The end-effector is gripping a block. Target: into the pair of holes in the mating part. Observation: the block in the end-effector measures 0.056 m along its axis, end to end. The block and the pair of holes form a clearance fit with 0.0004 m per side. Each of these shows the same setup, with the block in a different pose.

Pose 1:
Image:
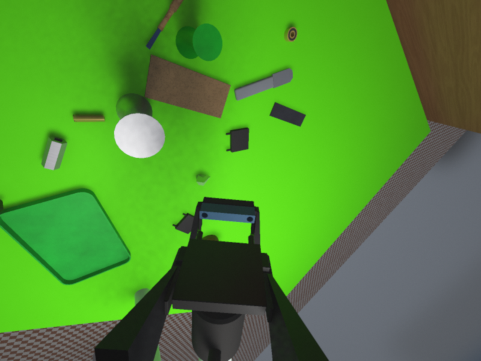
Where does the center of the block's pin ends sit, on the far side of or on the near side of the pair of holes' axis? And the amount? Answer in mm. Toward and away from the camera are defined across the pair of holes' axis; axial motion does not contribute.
0.0 mm
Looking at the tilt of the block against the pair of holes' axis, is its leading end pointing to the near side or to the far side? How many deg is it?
0.0 degrees
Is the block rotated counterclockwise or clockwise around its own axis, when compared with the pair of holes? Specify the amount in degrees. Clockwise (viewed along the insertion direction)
0.0 degrees
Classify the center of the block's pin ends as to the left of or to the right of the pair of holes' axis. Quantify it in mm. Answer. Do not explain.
0.0 mm

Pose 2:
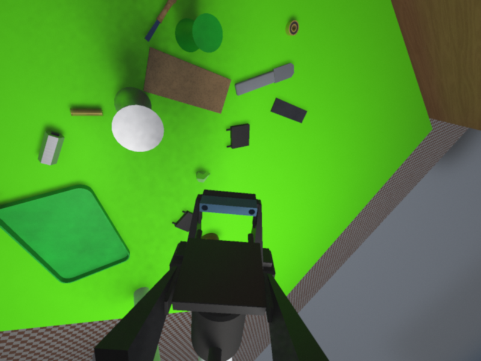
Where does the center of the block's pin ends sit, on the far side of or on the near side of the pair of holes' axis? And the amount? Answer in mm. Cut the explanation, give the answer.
7.9 mm to the far side
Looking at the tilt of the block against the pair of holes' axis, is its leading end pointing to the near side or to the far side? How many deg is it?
2.9 degrees to the near side
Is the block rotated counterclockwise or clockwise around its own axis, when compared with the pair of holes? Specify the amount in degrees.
0.0 degrees
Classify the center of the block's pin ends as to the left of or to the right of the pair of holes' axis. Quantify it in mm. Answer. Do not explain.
0.7 mm left

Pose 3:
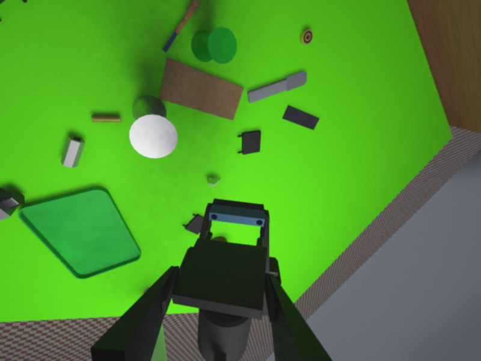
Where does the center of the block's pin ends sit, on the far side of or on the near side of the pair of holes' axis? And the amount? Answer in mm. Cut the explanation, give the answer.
0.0 mm
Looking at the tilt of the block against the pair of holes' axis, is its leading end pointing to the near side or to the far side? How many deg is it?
0.5 degrees to the far side
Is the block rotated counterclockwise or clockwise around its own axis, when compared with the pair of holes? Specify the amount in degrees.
6.1 degrees counterclockwise
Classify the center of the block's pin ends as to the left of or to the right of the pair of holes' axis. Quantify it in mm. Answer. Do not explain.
0.0 mm

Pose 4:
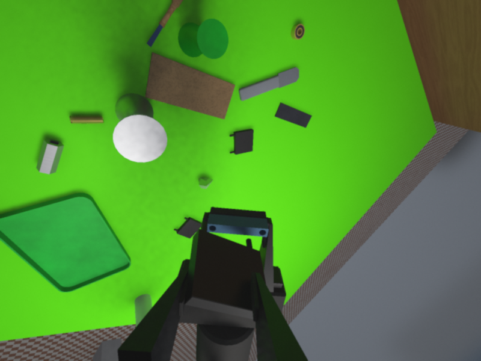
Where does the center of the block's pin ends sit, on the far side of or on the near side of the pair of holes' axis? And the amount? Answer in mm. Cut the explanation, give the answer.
1.0 mm to the near side
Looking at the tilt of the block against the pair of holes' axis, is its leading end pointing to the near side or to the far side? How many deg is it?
5.7 degrees to the near side
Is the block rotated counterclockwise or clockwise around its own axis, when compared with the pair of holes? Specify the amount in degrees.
27.4 degrees clockwise
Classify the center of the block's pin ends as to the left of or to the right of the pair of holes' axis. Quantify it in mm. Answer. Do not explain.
7.7 mm left

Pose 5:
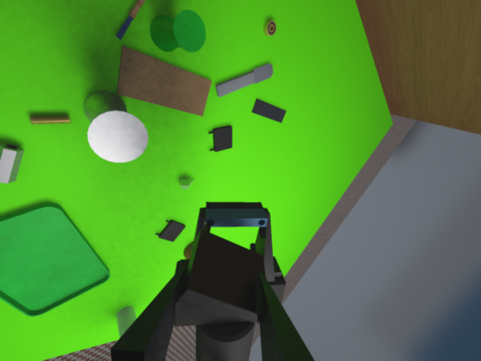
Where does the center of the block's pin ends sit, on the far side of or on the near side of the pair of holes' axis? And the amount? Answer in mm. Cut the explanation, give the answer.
8.7 mm to the far side
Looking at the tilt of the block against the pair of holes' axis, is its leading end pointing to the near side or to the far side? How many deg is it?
1.0 degrees to the far side
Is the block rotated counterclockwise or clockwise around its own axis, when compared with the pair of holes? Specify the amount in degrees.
24.4 degrees clockwise
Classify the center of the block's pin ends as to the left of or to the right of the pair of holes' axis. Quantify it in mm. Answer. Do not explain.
6.0 mm left

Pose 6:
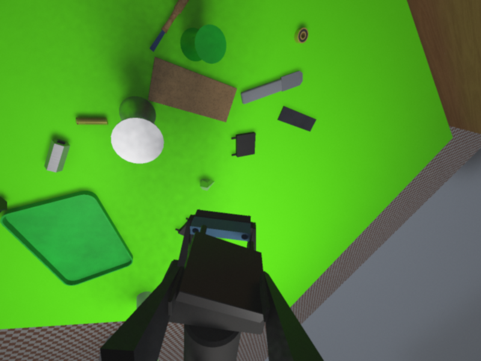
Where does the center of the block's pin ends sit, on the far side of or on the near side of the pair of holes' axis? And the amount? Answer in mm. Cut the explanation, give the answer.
2.8 mm to the near side
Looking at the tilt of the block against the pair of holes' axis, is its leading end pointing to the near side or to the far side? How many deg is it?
0.0 degrees
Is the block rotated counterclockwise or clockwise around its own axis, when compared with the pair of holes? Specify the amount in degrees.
18.0 degrees clockwise
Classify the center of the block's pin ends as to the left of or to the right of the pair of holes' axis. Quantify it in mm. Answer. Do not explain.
6.5 mm right
